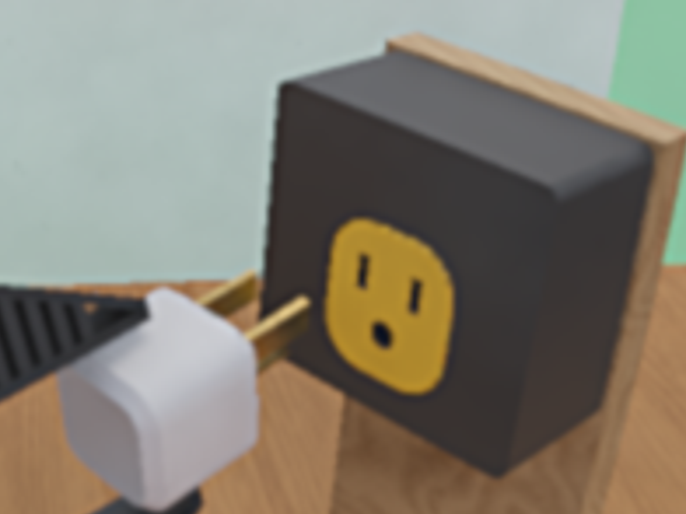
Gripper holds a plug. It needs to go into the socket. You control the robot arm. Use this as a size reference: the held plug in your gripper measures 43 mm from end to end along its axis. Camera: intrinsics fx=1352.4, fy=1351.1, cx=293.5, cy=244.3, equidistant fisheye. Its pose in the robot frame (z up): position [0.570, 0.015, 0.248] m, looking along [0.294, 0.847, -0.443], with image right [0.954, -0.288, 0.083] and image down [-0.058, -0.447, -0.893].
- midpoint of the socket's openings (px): (385, 308)
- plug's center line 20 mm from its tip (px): (200, 372)
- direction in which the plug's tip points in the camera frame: [0.69, -0.42, 0.59]
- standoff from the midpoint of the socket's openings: 1.94 cm
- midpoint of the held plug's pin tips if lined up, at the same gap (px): (315, 341)
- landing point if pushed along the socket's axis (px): (351, 289)
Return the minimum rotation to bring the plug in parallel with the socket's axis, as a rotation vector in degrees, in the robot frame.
[-5, 8, 0]
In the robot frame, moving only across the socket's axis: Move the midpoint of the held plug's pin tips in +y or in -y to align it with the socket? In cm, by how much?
-y, 0.75 cm
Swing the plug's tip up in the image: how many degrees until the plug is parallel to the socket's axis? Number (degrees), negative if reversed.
-7
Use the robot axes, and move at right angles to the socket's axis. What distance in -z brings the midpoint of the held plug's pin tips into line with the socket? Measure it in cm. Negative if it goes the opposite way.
0.03
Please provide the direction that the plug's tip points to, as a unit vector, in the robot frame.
[0.86, 0.48, 0.17]
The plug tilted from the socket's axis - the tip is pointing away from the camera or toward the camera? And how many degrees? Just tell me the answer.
toward, 7 deg
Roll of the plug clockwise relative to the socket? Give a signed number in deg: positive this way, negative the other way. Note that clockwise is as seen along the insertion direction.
3
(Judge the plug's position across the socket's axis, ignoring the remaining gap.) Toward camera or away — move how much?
6.3 mm toward the camera.
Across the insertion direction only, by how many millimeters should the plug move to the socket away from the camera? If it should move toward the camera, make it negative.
-6.3 mm
